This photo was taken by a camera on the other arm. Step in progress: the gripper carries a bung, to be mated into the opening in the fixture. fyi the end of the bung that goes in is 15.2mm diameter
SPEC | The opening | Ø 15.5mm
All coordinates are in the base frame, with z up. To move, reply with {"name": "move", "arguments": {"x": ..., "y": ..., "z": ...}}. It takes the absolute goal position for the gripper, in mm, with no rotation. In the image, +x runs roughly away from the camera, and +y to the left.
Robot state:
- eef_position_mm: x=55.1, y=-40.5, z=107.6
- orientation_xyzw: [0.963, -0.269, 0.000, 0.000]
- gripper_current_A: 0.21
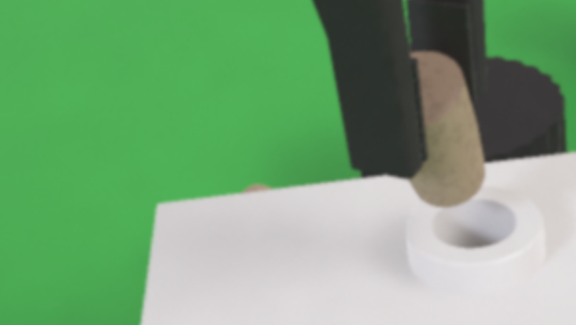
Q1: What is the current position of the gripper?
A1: x=55.1, y=-40.5, z=107.6
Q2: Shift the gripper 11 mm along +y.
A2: {"name": "move", "arguments": {"x": 55.1, "y": -29.5, "z": 107.6}}
